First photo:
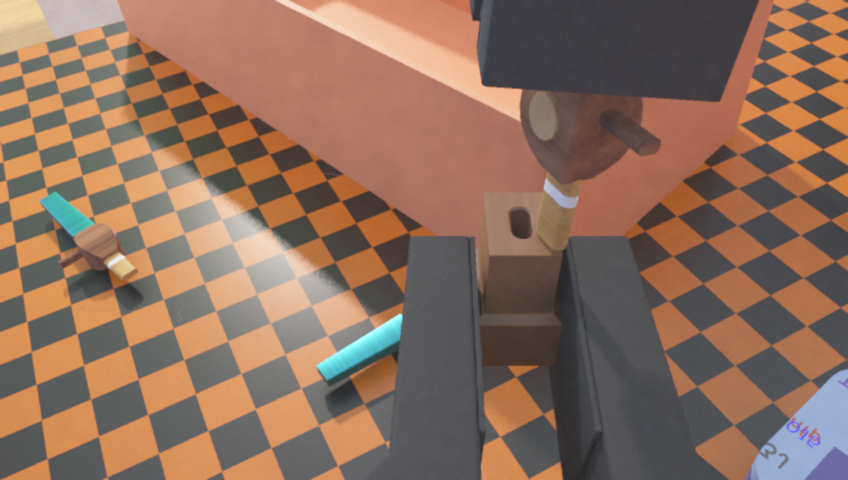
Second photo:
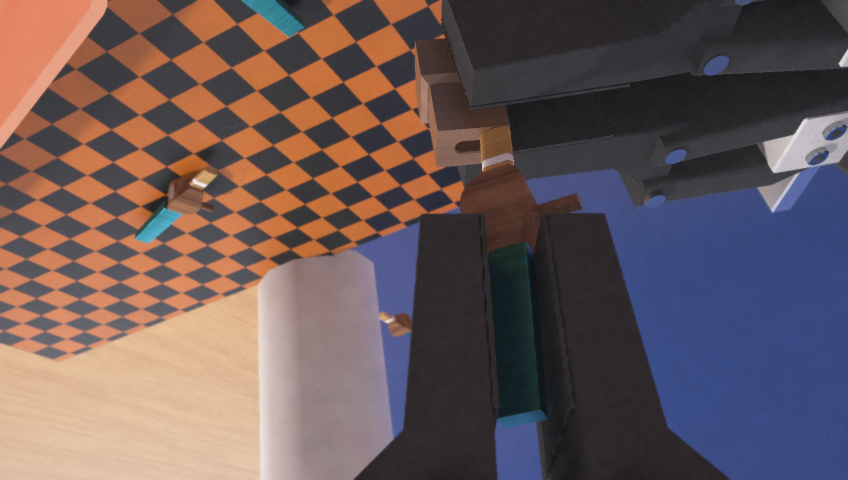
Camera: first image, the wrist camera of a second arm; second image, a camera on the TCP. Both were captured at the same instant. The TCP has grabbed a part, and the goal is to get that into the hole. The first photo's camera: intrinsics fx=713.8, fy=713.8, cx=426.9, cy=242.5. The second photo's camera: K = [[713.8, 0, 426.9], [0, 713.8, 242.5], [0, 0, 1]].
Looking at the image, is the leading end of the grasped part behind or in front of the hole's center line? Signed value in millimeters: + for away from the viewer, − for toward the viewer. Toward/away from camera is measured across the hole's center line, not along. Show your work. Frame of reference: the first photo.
The first photo: tip at (550, 238), hole at (521, 222)
The second photo: tip at (494, 133), hole at (472, 146)
Let g be the gap along the axis, d the offset away from the first photo's camera, and s the offset to the right in the first photo
s ≈ 4.3 mm
In the first photo it looks -1.8 mm out along the axis: 0.74 g + 0.67 d - 0.02 s = -1.8
In the second photo it looks -1.5 mm out along the axis: 0.75 g - 0.26 d - 0.6 s = -1.5
Solving: g = 0.4 mm, d = -3.0 mm
Answer: -3.0
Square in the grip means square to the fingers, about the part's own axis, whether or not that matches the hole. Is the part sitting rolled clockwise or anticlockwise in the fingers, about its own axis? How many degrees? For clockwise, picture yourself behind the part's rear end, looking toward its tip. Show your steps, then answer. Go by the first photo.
Across its tip, its midline runs from (543, 240) to (557, 237)
Square in the fingers, that would run from (541, 238) to (559, 239)
So it's rolled about 25° anticlockwise
Answer: anticlockwise, 25°
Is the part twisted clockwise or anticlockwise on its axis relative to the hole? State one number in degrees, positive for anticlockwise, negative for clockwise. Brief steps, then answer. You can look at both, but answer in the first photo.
Across its tip, its midline runs from (543, 240) to (557, 237)
Matched to the hole, that would run from (541, 238) to (559, 239)
So it's rolled about 25° anticlockwise
Answer: +25
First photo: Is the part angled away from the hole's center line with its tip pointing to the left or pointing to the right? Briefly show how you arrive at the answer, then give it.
Tip at (550, 238)
20 mm back along its center line: (580, 106)
If it were straight, that would be at (571, 116)
The difference has a component of 8.3 px to the right
At about 8.56 px/mm, that's 8.3 / 8.56 = 1.0 mm
Its rear end leans asin(1.0 / 20) = 3° that way, so its tip points to the left
Answer: left
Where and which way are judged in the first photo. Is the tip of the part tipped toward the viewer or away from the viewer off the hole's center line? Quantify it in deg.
toward, 7°
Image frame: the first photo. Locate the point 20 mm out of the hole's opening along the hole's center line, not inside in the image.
(536, 101)
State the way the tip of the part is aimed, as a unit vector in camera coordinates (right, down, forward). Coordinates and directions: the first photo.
[-0.07, 0.79, 0.61]
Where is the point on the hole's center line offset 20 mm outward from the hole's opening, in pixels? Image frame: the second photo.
(490, 235)
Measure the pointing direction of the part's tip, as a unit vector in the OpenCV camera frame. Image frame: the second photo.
[-0.01, -0.78, 0.63]
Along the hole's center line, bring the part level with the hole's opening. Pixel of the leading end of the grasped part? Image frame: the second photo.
(494, 131)
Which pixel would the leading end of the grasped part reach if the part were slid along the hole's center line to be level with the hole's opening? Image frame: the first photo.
(550, 241)
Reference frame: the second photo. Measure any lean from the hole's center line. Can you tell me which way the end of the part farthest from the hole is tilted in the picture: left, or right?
Left
